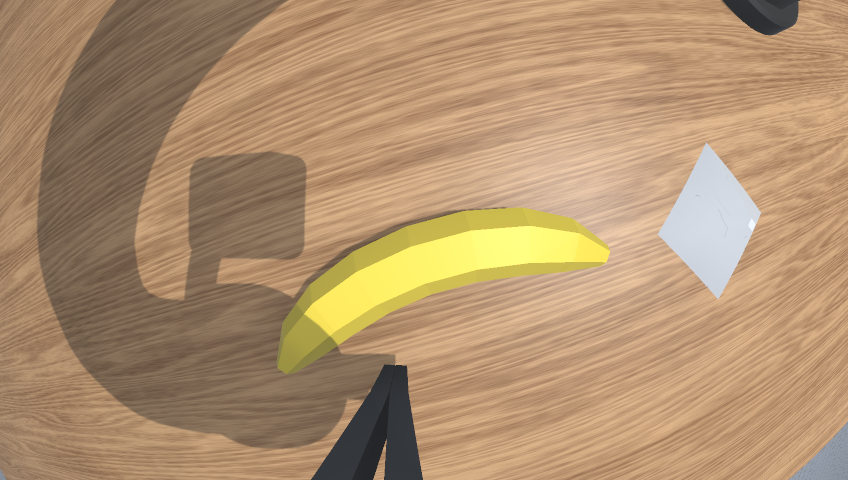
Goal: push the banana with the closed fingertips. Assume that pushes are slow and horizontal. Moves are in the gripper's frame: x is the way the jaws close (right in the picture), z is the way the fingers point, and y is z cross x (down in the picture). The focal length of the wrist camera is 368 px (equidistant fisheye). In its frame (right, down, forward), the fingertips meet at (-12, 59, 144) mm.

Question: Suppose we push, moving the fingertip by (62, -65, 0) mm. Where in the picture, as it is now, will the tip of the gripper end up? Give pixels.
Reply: (555, 228)

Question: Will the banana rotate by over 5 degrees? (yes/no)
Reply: yes

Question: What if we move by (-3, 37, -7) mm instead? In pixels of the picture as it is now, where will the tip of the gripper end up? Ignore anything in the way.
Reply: (387, 460)

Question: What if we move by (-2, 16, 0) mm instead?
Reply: (391, 414)
